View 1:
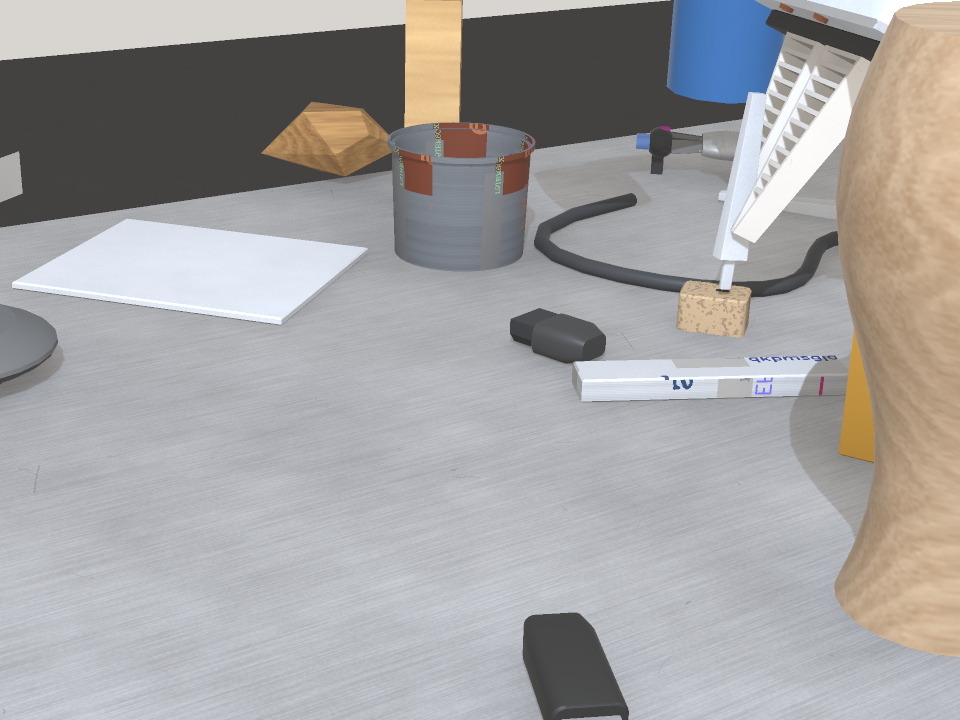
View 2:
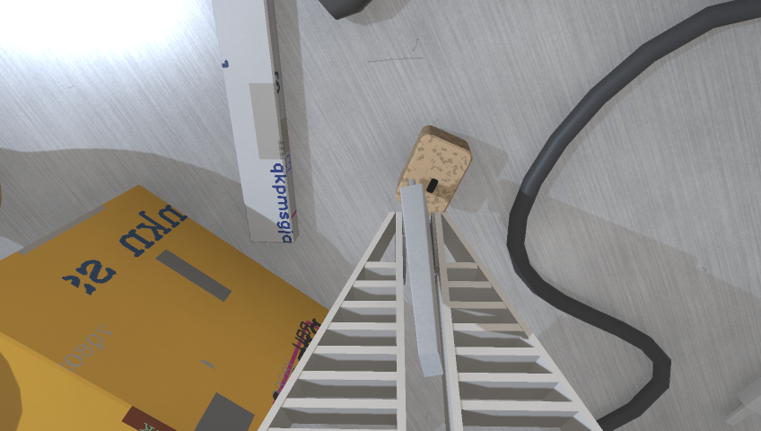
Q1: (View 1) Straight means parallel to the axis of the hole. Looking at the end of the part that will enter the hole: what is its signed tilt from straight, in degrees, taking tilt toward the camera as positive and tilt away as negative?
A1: 6°
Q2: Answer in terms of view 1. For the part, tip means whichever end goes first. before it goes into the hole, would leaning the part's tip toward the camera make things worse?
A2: yes
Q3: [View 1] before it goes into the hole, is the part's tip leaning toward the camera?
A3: yes
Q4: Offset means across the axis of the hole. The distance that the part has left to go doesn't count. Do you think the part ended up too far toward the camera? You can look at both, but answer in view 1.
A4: Yes
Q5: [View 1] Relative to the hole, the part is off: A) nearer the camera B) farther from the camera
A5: A
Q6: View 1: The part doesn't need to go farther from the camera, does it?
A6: Yes, it does.
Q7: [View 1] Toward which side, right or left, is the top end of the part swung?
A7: right
